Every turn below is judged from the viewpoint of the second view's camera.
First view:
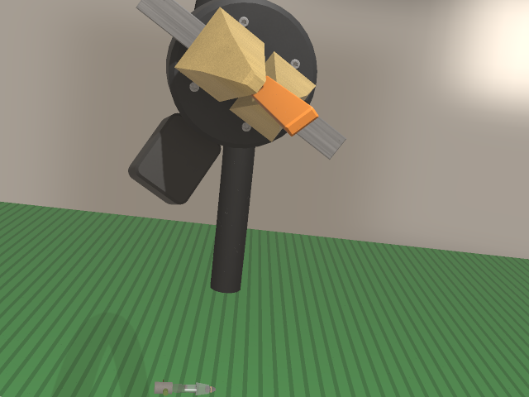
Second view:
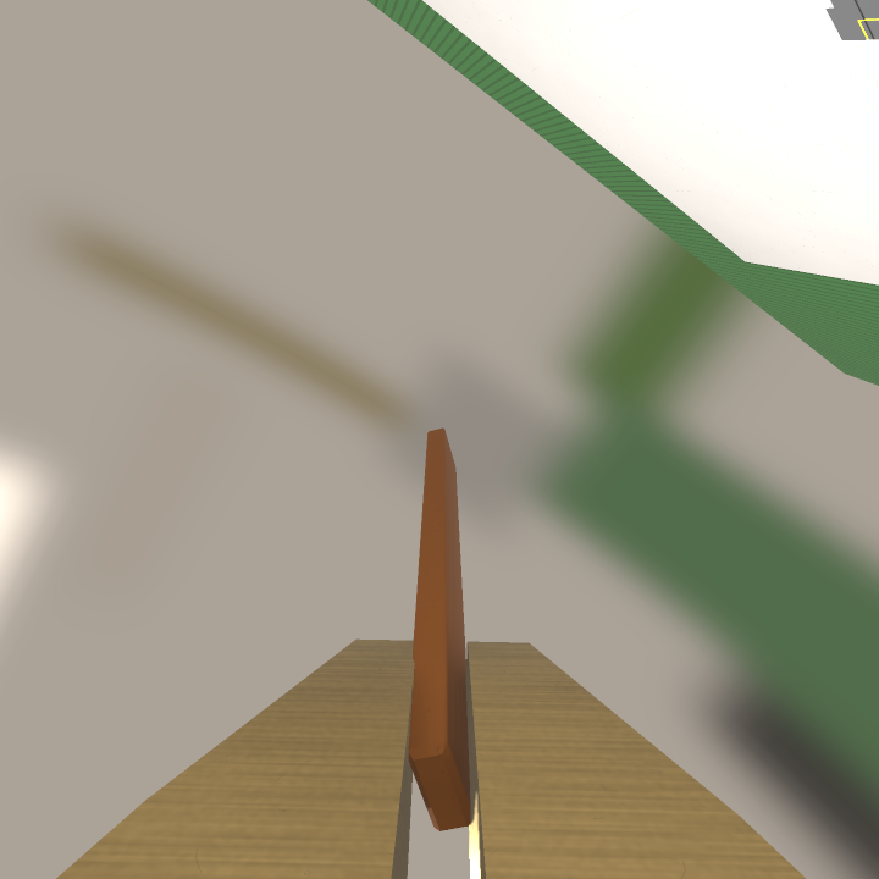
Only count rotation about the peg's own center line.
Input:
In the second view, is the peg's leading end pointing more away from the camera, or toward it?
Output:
Away
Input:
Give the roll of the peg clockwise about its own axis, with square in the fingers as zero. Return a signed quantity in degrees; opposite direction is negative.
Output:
-16
